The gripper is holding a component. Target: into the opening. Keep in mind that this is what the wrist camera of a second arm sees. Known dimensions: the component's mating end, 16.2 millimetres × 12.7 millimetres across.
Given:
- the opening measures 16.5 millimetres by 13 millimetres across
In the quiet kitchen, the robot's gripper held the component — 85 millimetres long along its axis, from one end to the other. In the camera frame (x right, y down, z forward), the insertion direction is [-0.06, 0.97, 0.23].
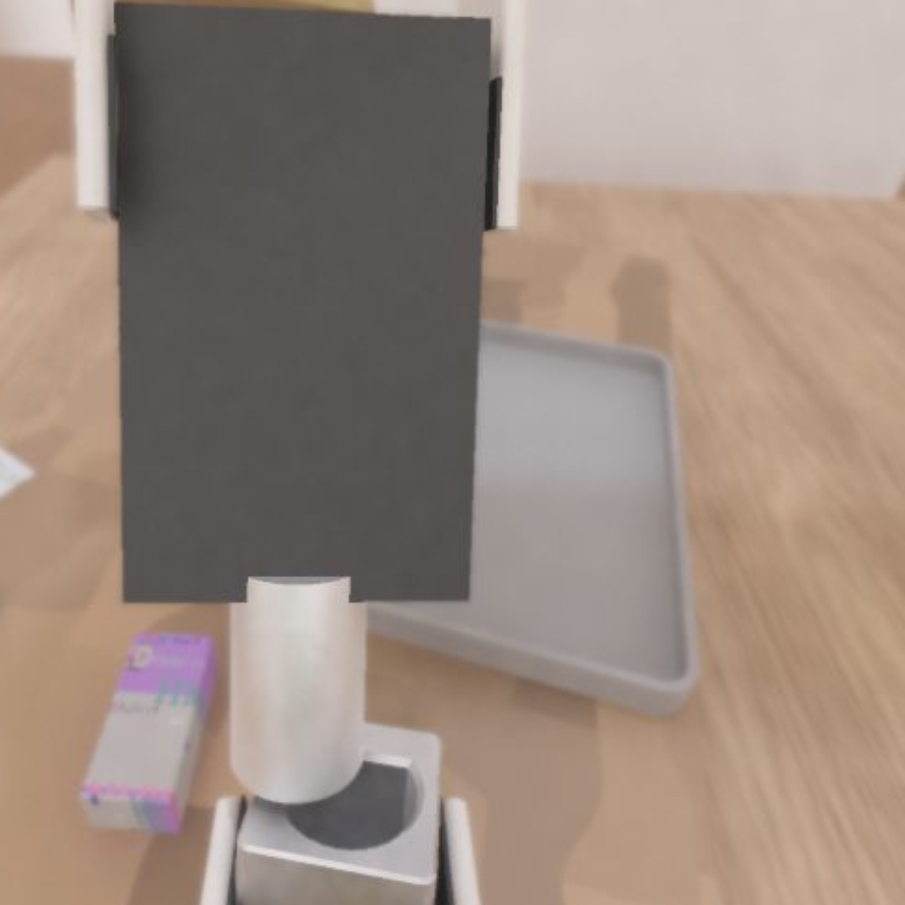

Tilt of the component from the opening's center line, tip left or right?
Right

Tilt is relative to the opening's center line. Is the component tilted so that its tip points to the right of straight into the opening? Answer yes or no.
yes

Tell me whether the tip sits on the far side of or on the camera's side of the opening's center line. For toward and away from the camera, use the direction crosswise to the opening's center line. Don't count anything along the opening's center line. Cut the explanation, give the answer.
Far side

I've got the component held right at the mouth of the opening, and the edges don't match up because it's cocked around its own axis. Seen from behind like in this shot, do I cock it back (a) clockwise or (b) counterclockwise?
a

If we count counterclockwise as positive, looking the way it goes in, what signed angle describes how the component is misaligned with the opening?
12.0°

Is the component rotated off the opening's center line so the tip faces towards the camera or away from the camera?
Towards

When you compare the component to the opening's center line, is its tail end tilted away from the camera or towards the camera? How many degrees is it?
7.3° away
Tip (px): [297, 758]
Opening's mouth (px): [349, 783]
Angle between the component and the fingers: 0.0°

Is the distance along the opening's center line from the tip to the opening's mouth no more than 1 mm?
Yes
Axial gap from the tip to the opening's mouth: 1 mm
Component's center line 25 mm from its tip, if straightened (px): [306, 573]
